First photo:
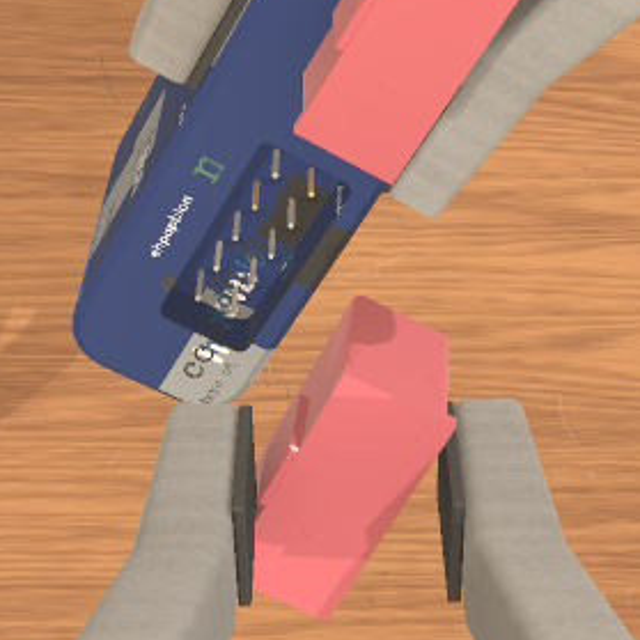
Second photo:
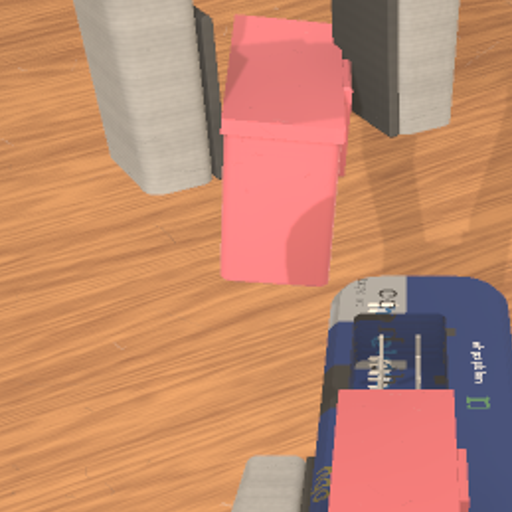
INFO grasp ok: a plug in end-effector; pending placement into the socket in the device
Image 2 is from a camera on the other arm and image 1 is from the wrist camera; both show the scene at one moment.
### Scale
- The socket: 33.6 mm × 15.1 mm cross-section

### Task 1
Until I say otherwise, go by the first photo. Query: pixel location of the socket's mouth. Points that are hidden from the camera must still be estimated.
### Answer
(252, 252)
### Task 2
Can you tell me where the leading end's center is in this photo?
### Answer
(348, 407)
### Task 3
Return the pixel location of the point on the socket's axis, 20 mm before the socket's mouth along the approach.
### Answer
(247, 327)
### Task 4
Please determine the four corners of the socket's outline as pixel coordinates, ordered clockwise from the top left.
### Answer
(262, 138), (355, 187), (243, 355), (155, 314)
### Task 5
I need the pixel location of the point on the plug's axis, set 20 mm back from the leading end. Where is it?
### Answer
(337, 489)
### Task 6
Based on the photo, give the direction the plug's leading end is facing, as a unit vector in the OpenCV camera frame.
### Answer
[0.06, -0.50, 0.86]
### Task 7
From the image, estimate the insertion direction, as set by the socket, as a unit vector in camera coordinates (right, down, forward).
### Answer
[-0.02, -0.58, 0.81]
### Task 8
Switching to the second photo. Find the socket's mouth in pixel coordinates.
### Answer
(398, 369)
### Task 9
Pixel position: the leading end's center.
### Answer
(276, 223)
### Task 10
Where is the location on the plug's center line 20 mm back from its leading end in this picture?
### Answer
(284, 91)
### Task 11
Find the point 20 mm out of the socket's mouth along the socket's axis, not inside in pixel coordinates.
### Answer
(397, 254)
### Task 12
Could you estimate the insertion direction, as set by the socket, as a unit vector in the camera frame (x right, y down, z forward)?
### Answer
[0.00, 0.80, 0.61]
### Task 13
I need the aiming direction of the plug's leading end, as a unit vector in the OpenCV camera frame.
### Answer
[-0.12, 0.77, 0.63]
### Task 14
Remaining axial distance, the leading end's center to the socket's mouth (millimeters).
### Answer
24 mm
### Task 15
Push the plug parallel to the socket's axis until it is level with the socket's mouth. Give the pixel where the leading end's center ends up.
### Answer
(287, 361)
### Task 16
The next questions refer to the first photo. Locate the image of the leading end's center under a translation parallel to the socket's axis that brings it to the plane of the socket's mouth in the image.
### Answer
(346, 314)
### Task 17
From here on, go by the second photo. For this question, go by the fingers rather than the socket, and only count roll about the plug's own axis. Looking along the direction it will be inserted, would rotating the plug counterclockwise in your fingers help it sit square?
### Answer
Yes
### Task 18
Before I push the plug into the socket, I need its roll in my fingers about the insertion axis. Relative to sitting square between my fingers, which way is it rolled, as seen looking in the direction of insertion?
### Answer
Clockwise
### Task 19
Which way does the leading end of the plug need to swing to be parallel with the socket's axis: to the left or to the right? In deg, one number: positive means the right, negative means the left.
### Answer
7
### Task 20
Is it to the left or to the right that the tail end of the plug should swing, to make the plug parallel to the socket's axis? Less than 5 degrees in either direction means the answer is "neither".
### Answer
left
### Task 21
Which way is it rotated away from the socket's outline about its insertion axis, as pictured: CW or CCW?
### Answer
CCW
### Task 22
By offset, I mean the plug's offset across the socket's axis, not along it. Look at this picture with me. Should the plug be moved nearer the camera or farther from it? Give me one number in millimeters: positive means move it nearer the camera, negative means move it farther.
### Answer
+4 mm
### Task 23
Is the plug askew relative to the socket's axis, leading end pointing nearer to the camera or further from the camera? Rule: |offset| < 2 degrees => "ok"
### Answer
further
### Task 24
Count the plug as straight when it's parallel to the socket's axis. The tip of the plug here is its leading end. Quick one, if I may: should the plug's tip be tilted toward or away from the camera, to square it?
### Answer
Toward
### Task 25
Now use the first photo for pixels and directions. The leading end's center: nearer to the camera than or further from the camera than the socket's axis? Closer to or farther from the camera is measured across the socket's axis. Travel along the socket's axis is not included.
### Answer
further
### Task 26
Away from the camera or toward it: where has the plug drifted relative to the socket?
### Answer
Away from it
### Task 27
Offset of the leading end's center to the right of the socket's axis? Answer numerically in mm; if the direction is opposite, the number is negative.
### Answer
14
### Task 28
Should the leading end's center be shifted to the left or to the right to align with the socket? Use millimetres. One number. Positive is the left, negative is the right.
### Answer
14
